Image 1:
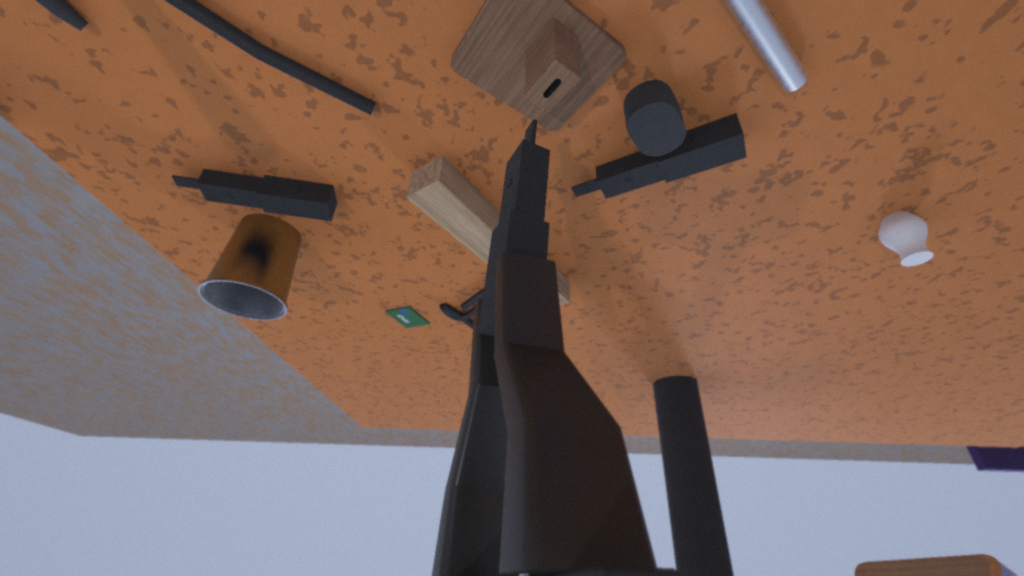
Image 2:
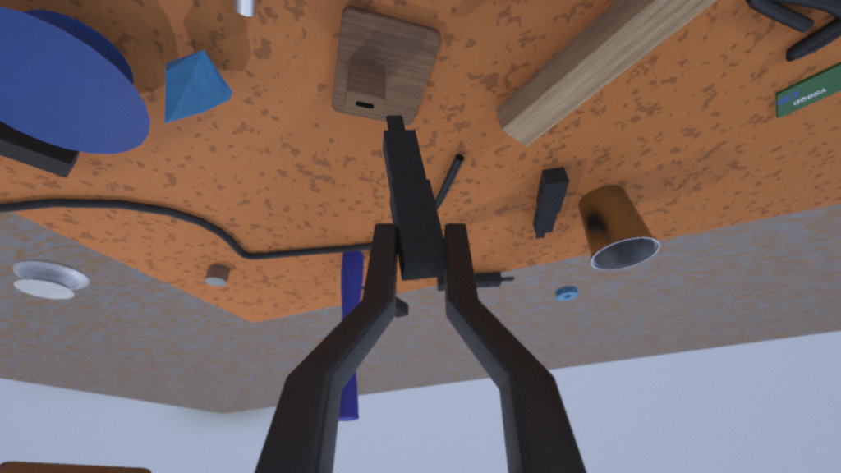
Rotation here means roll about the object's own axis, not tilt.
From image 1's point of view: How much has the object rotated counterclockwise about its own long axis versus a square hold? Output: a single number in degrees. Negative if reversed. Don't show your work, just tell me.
-7.2

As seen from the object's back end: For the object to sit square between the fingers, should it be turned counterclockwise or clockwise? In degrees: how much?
counterclockwise, 7.2°
